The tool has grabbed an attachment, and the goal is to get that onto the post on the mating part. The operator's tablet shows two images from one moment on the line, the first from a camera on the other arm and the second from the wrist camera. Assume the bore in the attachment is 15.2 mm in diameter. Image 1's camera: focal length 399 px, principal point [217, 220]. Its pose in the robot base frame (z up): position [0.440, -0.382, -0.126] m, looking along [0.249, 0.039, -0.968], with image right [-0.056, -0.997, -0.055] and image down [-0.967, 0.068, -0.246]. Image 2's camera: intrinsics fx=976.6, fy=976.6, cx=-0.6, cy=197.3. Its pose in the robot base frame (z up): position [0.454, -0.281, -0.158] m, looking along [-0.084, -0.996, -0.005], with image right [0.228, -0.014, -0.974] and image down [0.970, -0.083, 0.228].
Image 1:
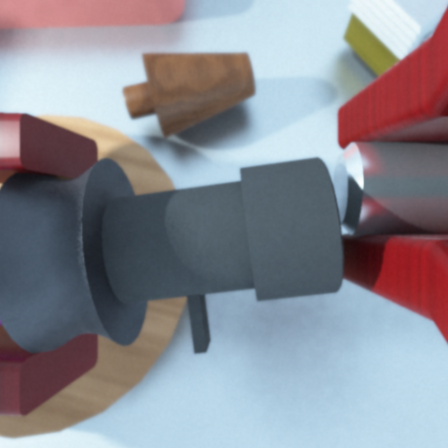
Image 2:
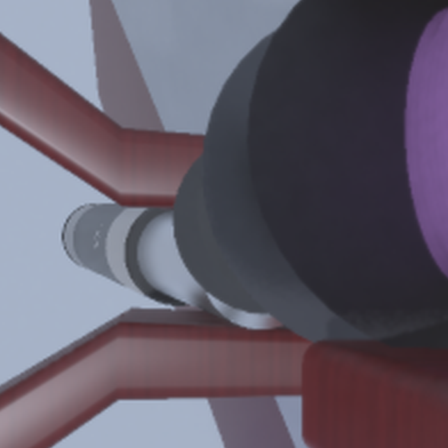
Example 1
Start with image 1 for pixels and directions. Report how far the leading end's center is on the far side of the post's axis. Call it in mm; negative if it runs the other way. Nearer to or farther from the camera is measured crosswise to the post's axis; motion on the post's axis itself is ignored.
-1.4
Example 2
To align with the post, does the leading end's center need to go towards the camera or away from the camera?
away
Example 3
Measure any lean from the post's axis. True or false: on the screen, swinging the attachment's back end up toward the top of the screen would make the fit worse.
False
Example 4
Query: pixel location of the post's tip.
[339, 189]
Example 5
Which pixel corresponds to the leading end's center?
[326, 224]
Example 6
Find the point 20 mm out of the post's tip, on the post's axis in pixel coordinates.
[216, 189]
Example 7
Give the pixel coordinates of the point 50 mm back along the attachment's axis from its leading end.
[29, 261]
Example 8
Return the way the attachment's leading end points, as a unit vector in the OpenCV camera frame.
[0.99, -0.13, -0.09]
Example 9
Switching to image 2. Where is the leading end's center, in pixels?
[262, 222]
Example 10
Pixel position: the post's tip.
[265, 269]
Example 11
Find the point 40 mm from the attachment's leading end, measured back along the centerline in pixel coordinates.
[417, 162]
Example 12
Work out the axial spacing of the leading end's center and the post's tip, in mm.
2.3 mm
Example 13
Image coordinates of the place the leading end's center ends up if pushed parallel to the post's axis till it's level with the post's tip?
[256, 222]
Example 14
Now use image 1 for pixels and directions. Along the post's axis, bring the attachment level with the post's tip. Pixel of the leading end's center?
[341, 224]
